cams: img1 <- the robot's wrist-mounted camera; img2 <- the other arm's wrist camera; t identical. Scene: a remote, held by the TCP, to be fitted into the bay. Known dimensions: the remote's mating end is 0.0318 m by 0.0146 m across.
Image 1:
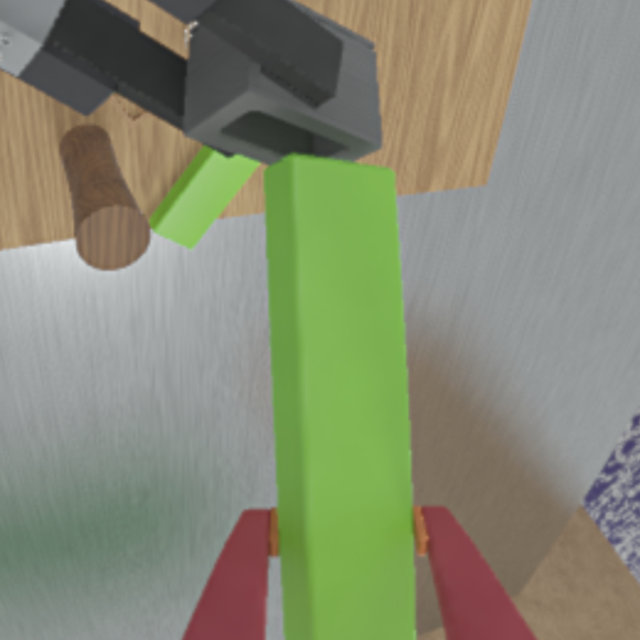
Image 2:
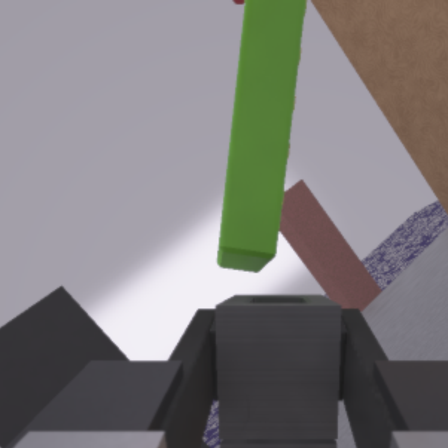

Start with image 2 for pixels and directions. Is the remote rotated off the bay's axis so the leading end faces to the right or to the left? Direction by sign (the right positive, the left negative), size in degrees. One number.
-7.1
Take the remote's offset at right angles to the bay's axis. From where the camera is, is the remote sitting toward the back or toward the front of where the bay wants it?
back
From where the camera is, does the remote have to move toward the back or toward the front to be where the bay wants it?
front
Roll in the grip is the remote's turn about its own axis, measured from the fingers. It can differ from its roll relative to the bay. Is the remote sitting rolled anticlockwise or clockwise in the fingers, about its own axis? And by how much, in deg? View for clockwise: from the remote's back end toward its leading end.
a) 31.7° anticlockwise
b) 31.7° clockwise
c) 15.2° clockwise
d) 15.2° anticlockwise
b
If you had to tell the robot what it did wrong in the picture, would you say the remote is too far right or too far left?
I'd say it's too far left.
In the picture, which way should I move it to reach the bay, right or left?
right
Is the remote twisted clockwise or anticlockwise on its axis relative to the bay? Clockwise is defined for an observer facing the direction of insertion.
anticlockwise
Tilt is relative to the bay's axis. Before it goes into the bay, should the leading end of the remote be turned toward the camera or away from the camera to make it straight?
away
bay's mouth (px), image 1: x=284, y=141
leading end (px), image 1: x=329, y=167
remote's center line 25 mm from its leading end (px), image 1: x=335, y=266
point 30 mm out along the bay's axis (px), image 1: x=285, y=250
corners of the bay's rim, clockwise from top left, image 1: x=216, y=133, x=253, y=110, x=350, y=149, x=312, y=168
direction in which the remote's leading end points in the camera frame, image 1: [-0.04, -0.99, 0.13]
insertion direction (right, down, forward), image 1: [-0.01, -0.95, 0.31]
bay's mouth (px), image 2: x=278, y=298
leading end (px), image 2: x=242, y=263
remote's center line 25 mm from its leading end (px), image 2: x=252, y=174
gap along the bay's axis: 9 mm
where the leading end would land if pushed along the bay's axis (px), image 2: x=243, y=297
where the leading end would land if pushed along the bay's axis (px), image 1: x=328, y=134
